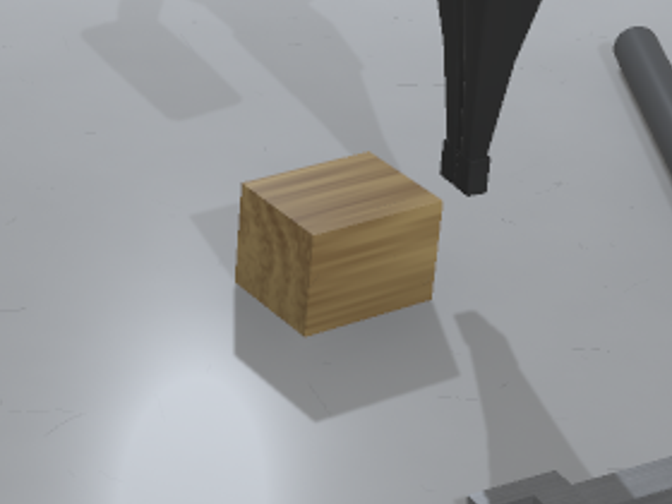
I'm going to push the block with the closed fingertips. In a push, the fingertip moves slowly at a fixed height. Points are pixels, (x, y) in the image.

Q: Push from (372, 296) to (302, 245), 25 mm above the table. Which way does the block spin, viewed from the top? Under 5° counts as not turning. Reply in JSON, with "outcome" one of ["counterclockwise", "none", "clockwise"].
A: {"outcome": "clockwise"}

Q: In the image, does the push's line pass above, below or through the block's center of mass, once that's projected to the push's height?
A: Below it

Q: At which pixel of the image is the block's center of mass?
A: (337, 241)
